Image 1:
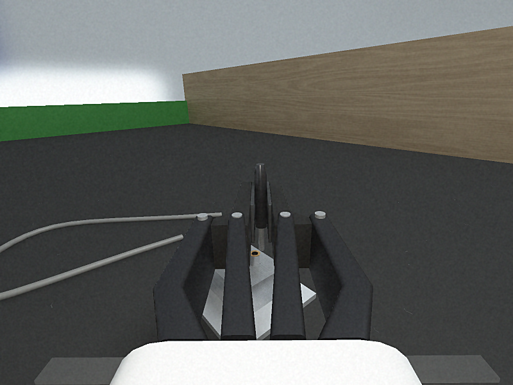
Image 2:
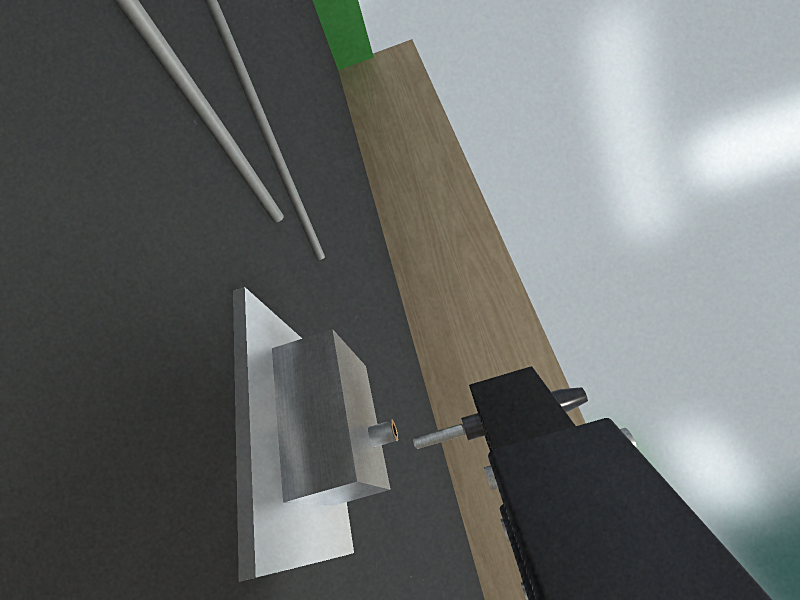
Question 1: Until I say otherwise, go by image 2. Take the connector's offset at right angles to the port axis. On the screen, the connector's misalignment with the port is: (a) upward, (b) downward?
(b) downward
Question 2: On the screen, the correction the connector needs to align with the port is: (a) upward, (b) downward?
(a) upward
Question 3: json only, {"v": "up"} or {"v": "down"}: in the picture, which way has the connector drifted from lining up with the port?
{"v": "down"}
